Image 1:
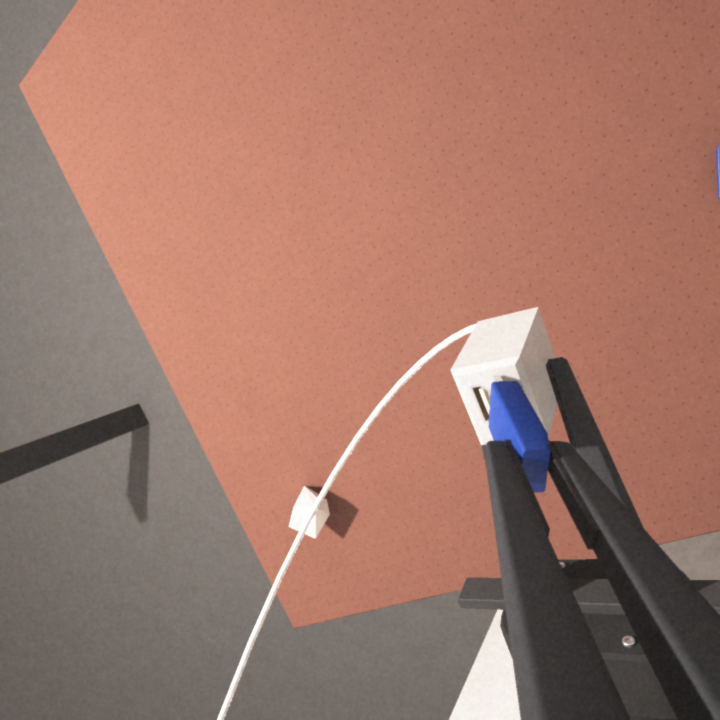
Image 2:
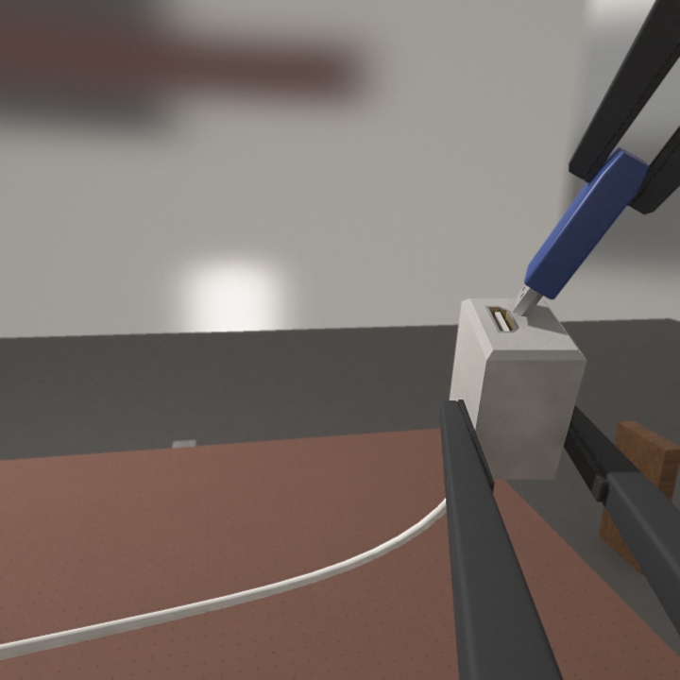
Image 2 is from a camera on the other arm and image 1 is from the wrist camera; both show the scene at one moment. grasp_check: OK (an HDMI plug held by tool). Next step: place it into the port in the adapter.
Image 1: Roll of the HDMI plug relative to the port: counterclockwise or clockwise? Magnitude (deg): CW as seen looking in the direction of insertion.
Clockwise, 22 degrees

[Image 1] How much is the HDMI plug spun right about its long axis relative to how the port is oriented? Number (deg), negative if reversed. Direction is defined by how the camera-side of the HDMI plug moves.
+22

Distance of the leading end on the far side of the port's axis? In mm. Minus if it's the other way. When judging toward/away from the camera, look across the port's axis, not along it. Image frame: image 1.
-7.3

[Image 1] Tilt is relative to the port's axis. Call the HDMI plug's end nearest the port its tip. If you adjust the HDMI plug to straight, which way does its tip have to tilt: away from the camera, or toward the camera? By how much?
Toward the camera, 12 degrees

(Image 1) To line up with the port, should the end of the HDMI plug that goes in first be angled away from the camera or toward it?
toward

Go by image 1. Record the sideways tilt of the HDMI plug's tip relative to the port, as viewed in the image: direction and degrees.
Left, 21°

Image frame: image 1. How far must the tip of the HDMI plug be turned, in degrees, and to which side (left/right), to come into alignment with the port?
21 degrees, right
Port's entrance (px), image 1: (485, 403)
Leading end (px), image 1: (497, 392)
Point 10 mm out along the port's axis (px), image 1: (478, 418)
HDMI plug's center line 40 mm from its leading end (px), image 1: (527, 455)
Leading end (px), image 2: (521, 307)
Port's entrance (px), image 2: (502, 318)
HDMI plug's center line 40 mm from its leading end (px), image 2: (612, 184)
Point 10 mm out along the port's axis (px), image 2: (508, 287)
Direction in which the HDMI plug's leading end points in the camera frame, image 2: [-0.41, 0.75, 0.52]
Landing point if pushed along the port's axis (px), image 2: (520, 311)
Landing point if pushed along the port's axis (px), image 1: (498, 390)
